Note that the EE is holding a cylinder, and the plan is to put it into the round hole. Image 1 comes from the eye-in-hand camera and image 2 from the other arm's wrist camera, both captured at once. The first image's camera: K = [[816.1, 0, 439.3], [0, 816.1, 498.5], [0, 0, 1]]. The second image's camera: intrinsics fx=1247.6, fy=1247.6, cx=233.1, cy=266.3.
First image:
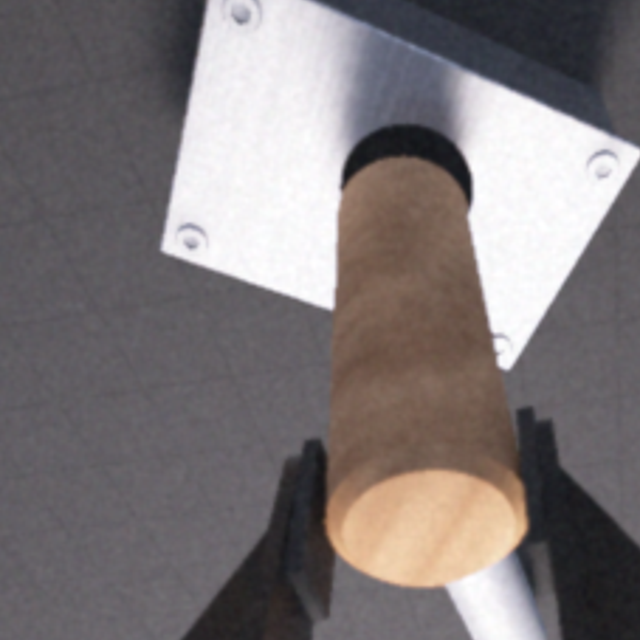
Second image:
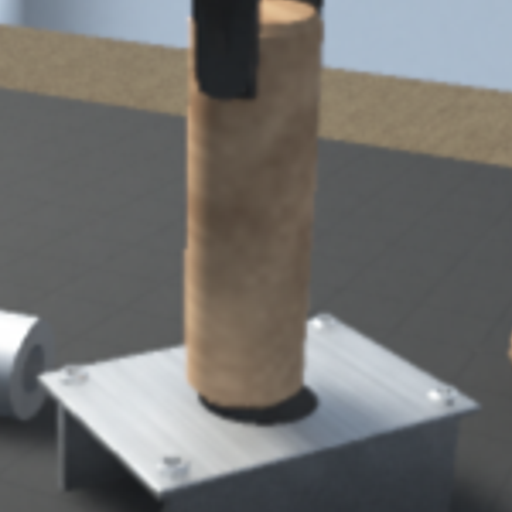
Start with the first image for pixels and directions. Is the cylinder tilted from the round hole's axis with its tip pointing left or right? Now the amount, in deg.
4° left

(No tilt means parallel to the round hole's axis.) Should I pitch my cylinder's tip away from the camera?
No.

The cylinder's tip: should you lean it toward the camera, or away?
toward

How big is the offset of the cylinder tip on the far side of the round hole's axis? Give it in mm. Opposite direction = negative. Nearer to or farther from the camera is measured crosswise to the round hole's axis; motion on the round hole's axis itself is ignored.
4.4

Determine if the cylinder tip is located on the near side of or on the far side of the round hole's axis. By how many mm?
4.4 mm to the far side
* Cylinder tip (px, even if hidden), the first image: [402, 218]
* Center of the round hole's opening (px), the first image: [407, 192]
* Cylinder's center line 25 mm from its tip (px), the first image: [408, 290]
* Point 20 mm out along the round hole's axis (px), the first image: [404, 249]
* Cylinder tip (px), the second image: [244, 382]
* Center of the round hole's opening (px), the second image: [258, 397]
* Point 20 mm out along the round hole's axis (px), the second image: [263, 309]
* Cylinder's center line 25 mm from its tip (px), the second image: [248, 275]
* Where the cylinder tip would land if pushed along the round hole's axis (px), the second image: [244, 390]
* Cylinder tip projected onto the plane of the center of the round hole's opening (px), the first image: [402, 213]
